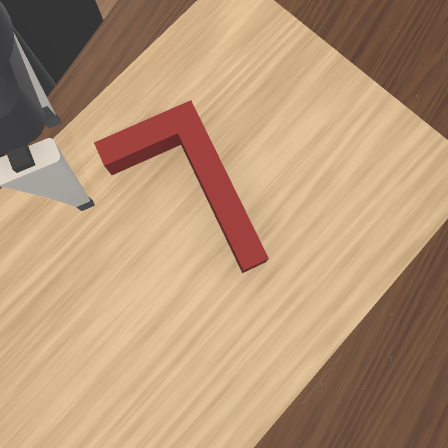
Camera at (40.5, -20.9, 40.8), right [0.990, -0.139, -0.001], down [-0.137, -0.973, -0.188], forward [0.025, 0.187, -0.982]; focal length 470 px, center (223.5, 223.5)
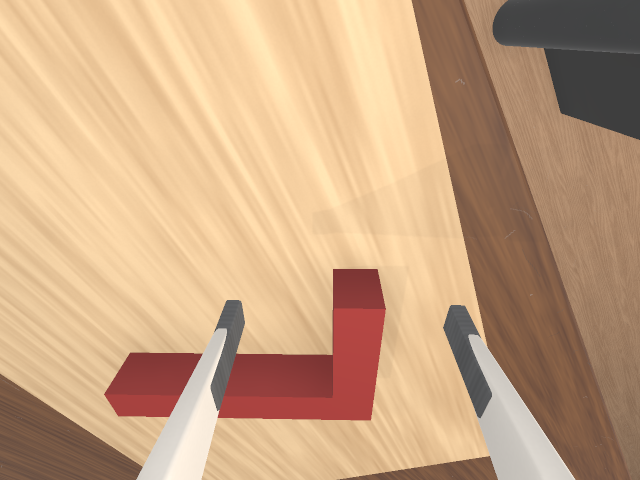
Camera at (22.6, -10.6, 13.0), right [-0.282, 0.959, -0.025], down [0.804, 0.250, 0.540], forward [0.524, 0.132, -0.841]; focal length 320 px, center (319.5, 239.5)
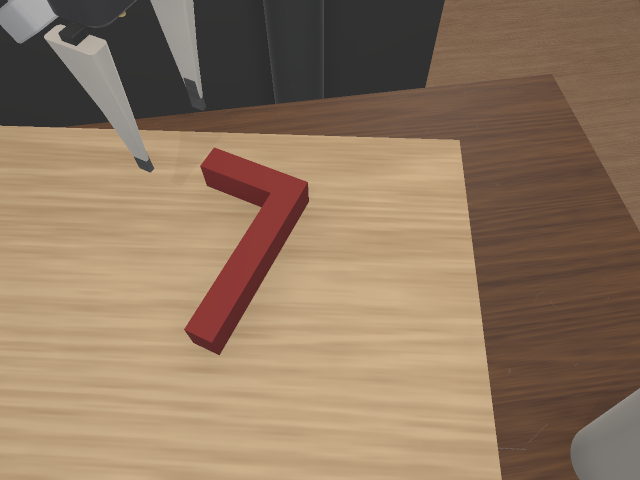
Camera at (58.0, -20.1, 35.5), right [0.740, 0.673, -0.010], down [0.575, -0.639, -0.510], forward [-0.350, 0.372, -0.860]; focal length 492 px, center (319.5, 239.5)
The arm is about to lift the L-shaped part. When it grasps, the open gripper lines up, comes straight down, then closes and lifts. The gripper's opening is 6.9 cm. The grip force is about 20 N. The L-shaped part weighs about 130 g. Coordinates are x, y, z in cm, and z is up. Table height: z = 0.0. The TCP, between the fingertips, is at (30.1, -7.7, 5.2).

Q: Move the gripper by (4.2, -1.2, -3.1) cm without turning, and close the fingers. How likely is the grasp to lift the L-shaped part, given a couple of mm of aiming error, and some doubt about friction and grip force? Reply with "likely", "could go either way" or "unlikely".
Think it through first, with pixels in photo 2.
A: Open fingertips: (221, 317) and (362, 321)
Their height above the table: 2.0 cm
Way in: a finger hits the L-shaped part at (366, 326).
Answer: unlikely

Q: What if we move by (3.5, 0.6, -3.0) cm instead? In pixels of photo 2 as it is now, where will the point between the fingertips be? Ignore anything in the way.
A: (330, 321)

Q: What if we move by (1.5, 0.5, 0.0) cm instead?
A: (343, 345)
